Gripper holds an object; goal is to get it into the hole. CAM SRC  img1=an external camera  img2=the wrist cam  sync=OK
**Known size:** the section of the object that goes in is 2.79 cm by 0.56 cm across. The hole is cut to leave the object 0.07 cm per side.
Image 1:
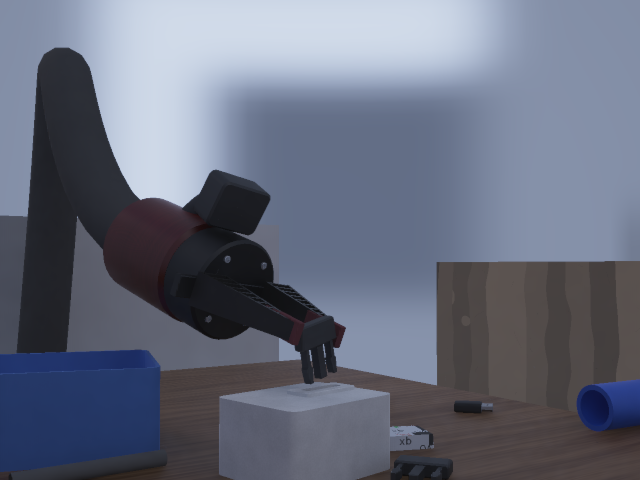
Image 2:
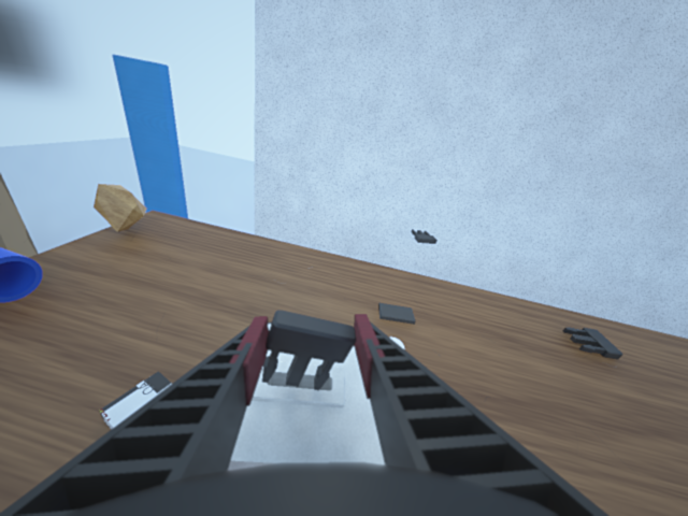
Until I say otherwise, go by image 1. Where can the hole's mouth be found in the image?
[321, 387]
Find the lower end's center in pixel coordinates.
[321, 377]
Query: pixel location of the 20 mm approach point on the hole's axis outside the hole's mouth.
[321, 354]
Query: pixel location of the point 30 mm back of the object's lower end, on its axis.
[314, 329]
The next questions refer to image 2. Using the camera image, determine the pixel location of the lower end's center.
[292, 380]
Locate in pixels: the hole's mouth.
[300, 380]
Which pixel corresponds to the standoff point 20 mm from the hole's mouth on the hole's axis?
[304, 351]
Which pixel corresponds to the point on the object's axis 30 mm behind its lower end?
[313, 333]
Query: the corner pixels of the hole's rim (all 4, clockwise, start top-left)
[269, 371], [332, 376], [332, 391], [266, 385]
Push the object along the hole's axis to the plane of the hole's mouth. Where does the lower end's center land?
[291, 387]
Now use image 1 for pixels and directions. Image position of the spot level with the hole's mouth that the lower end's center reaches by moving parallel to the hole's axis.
[321, 386]
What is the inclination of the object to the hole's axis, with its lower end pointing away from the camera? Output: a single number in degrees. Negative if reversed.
+8
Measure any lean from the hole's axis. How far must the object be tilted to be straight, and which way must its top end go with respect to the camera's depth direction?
8 degrees, top end away from the camera
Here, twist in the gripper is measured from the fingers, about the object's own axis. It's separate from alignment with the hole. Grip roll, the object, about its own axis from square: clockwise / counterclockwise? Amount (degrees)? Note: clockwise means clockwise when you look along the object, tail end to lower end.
0 deg
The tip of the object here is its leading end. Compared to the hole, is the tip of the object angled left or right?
Right.
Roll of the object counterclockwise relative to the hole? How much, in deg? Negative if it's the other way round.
+4
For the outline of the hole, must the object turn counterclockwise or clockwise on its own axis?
Clockwise
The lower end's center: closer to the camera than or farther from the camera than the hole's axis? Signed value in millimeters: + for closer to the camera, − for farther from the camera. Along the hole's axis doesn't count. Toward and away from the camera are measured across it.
-5.3
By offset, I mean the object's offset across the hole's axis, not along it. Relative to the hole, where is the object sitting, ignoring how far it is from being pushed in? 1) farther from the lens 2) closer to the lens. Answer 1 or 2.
1
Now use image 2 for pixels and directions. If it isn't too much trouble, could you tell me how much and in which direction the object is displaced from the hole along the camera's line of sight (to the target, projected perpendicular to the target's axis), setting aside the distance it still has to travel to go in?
3.7 mm toward the camera
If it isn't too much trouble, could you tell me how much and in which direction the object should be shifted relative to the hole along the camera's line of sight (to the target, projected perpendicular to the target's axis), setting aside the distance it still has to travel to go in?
3.7 mm away from the camera
